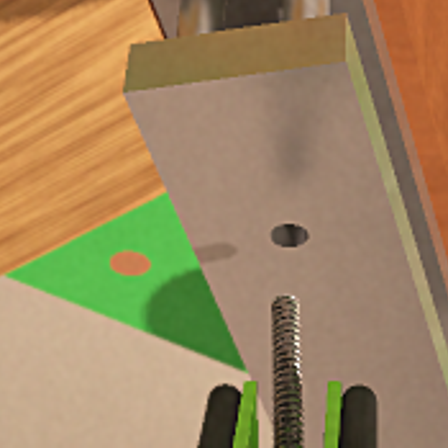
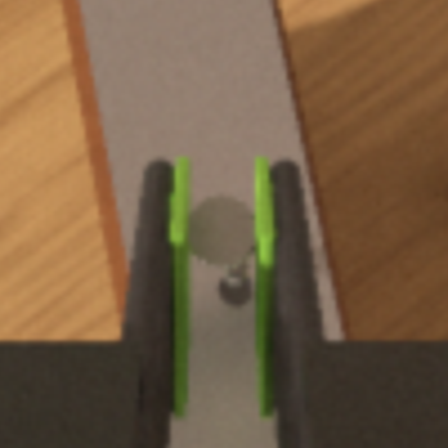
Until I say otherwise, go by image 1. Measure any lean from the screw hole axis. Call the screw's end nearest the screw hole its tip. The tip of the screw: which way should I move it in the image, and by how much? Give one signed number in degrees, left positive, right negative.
-3°

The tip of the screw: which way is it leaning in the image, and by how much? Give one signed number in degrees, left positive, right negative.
3°

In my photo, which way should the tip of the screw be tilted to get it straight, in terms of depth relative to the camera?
Toward the camera

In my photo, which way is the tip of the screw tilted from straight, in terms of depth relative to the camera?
Away from the camera
